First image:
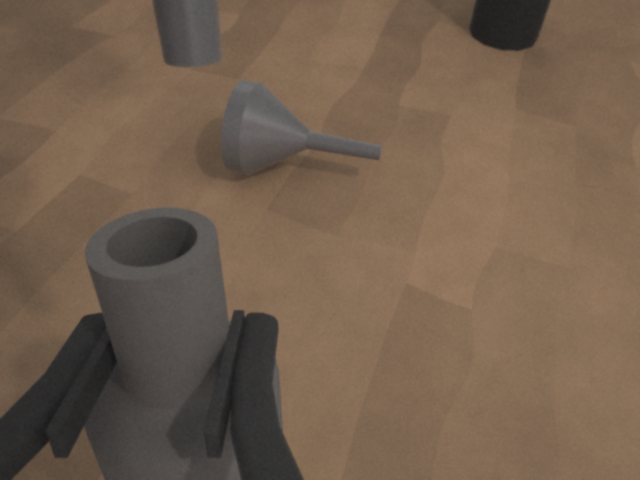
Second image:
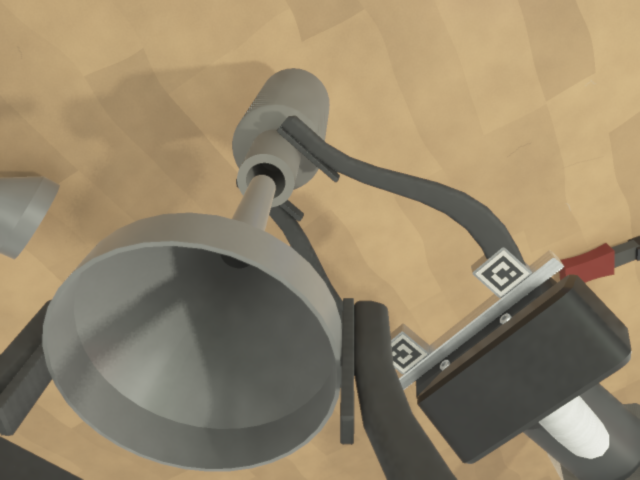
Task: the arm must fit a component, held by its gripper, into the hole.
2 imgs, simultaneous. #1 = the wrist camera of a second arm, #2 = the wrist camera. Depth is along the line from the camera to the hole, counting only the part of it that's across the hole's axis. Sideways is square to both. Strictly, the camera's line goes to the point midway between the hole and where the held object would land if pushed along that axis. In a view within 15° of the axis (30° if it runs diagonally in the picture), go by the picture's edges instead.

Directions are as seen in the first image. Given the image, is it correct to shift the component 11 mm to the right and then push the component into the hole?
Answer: No. That move goes the wrong way. Shift the component 11 mm to the left. Then guide it straight in.
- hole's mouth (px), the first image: (152, 240)
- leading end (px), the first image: (193, 58)
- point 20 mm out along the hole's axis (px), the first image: (128, 126)
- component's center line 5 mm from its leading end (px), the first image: (188, 21)
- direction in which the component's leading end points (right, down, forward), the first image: [0.00, 0.83, 0.56]
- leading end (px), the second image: (262, 187)
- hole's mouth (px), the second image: (265, 181)
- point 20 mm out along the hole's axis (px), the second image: (257, 204)
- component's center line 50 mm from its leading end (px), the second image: (230, 272)
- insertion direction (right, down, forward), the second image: [0.05, -0.48, 0.88]
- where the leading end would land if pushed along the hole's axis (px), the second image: (274, 156)
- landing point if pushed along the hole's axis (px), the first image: (215, 228)
